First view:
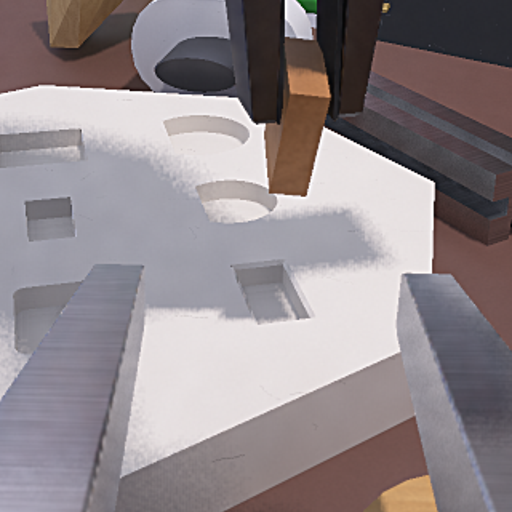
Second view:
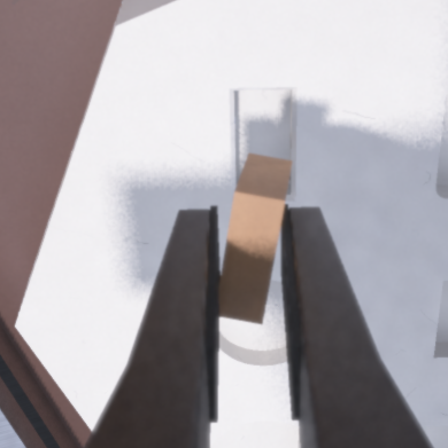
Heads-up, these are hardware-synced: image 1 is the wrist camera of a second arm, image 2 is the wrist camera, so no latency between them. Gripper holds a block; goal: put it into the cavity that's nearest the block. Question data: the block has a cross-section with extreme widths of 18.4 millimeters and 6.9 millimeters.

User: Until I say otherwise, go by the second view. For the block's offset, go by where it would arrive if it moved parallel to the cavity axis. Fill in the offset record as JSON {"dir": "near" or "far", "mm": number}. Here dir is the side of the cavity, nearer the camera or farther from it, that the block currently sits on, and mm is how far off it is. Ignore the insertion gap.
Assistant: {"dir": "near", "mm": 4}
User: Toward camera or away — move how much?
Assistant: 4 mm away from the camera.
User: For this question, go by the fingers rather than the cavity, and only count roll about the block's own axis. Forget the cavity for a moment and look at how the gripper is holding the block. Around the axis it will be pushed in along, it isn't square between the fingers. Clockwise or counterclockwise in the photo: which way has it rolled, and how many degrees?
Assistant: clockwise, 10.3 degrees
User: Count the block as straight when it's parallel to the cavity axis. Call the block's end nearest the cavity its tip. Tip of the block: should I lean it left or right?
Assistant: Left.
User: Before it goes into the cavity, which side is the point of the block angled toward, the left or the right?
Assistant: It's angled toward the right.
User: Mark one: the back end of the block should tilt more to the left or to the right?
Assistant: right
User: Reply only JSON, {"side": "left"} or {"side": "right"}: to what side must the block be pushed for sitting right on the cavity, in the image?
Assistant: {"side": "right"}
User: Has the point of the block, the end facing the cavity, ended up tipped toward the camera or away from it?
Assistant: Away from it
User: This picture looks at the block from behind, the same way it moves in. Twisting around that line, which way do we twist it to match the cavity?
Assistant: Counterclockwise.
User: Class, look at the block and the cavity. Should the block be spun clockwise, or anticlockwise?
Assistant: anticlockwise
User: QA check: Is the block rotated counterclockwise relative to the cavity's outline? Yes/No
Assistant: No
